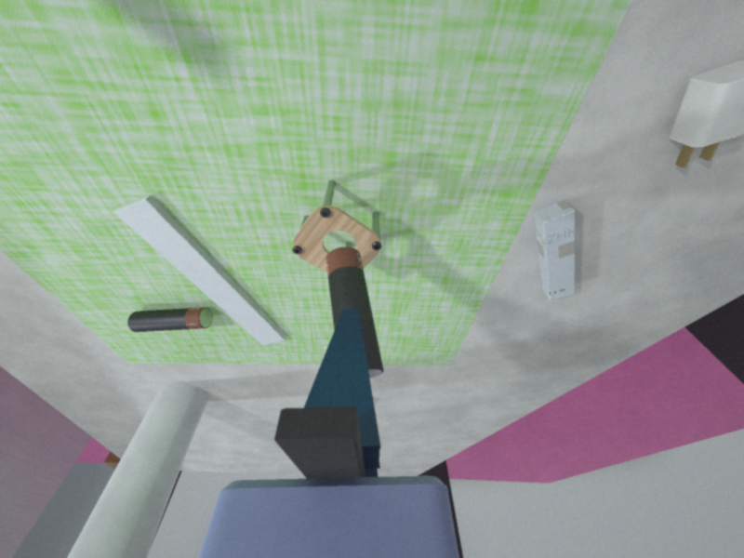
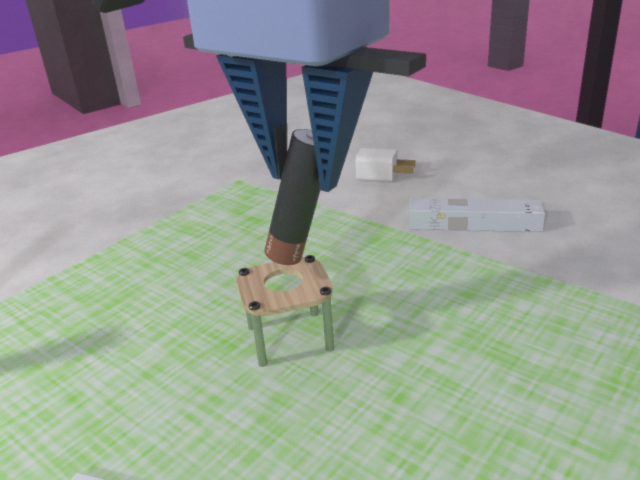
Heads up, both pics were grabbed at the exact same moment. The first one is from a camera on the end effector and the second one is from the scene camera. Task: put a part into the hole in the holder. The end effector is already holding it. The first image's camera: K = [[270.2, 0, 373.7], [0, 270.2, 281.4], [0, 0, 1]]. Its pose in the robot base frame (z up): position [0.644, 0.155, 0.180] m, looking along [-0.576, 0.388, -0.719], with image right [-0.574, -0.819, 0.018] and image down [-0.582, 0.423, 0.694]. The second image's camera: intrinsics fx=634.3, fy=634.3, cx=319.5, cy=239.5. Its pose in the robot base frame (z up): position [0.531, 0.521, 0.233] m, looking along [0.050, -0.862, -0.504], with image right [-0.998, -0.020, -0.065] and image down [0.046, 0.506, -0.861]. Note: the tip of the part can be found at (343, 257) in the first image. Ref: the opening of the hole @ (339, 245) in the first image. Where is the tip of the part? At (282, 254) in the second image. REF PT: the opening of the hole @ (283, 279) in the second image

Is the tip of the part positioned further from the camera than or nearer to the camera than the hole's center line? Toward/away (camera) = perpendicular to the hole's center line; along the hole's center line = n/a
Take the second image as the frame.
Further
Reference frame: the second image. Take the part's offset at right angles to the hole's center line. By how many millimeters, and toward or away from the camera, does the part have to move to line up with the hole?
3.4 mm toward the camera.
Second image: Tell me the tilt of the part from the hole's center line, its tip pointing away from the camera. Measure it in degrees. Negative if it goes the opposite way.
3
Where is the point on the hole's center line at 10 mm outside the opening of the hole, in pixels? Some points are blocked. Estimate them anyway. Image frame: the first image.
(338, 254)
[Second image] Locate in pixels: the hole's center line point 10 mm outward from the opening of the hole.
(281, 264)
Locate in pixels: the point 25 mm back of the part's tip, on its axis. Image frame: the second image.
(292, 215)
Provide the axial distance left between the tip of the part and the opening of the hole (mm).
14.2
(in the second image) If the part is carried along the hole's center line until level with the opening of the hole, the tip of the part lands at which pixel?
(285, 276)
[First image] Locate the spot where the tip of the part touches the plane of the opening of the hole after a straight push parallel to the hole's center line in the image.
(344, 243)
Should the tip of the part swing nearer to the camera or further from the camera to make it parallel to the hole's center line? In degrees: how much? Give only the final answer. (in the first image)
13° further
